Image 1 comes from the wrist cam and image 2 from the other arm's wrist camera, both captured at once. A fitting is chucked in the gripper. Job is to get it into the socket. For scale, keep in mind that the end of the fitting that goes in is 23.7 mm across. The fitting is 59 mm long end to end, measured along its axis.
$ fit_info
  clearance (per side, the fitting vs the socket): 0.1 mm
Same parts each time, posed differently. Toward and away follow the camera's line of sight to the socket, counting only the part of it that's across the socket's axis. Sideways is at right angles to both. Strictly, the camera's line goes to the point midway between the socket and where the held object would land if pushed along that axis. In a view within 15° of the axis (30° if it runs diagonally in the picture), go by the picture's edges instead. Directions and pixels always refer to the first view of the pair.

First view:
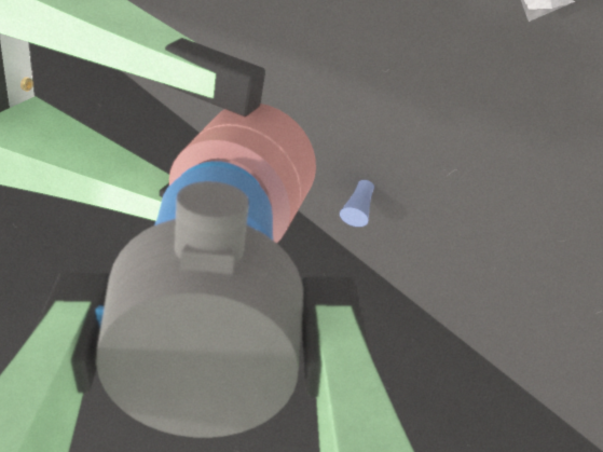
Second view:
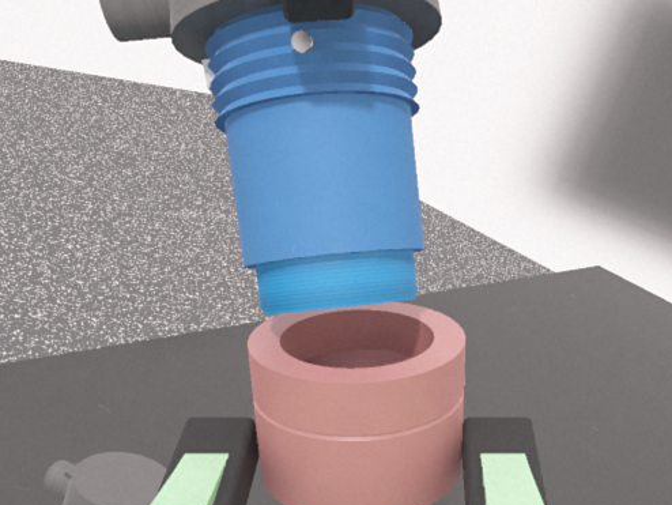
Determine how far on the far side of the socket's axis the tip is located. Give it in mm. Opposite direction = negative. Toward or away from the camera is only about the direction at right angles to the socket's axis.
-1.7

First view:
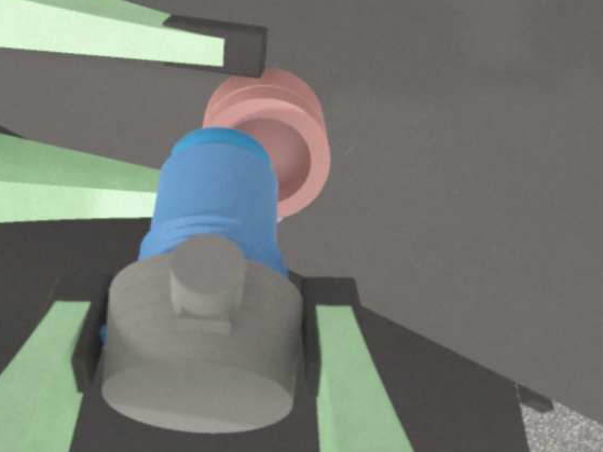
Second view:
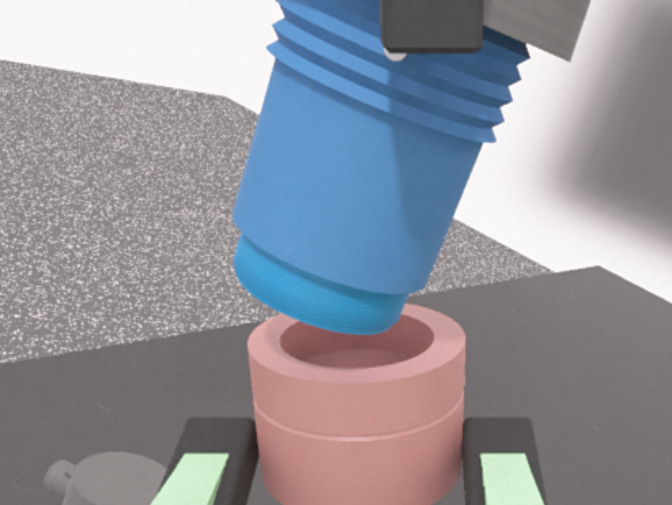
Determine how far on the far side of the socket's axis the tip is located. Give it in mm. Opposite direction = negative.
-4.6
